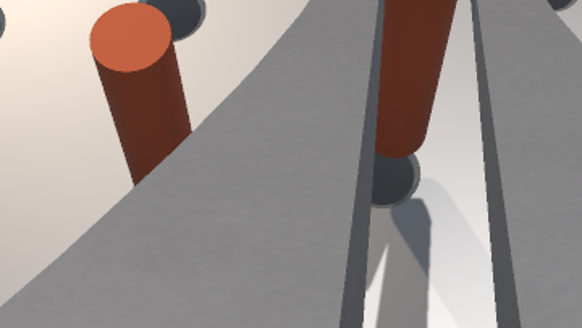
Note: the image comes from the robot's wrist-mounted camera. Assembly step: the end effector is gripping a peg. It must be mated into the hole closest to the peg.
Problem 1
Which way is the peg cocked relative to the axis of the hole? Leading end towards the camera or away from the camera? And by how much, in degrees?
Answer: Towards, 1.5°
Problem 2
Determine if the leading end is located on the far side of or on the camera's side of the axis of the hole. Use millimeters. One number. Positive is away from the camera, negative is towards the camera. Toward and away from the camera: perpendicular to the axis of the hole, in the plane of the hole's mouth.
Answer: 3
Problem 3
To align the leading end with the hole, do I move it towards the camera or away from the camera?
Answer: Towards
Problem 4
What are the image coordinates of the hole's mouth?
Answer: [382, 172]
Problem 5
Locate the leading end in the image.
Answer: [394, 129]
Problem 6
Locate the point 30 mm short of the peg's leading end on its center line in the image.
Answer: [413, 28]
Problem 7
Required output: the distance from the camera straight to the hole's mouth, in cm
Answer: 20.9 cm
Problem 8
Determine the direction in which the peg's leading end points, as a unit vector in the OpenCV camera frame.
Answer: [-0.13, 0.60, 0.79]
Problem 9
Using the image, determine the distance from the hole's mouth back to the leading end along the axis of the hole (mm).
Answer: 10 mm
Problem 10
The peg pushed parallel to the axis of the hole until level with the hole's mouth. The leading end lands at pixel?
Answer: [392, 156]
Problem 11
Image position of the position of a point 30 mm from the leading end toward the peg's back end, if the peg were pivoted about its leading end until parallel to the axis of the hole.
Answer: [402, 32]
